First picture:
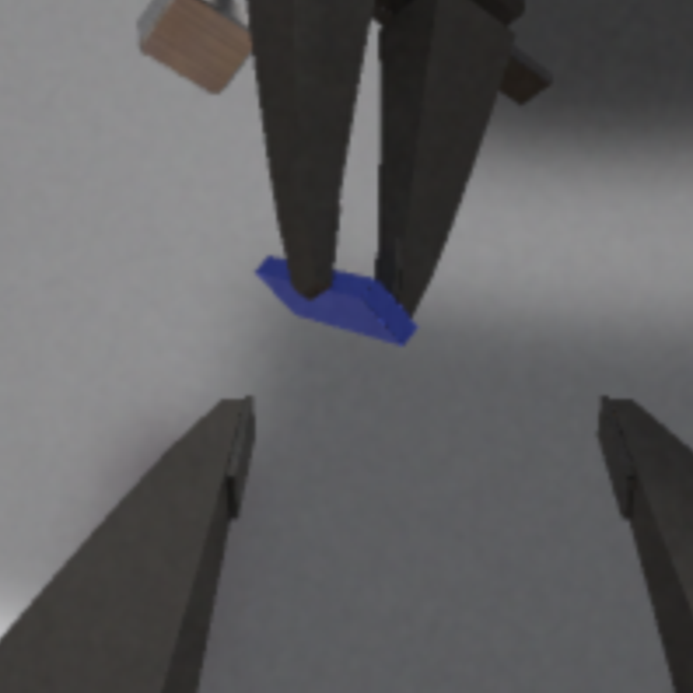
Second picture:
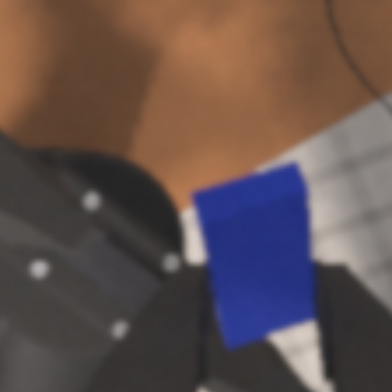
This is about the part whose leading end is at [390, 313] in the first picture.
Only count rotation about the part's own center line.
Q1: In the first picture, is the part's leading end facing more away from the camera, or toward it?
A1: toward
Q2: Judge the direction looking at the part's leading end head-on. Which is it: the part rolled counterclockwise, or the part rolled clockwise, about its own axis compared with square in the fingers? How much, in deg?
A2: clockwise, 17°
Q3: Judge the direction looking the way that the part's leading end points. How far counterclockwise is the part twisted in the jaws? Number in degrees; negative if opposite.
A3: 17
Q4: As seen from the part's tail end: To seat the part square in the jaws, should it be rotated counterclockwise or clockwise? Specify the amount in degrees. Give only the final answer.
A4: clockwise, 17°
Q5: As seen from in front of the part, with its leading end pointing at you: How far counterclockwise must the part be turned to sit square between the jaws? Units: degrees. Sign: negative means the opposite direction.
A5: 17
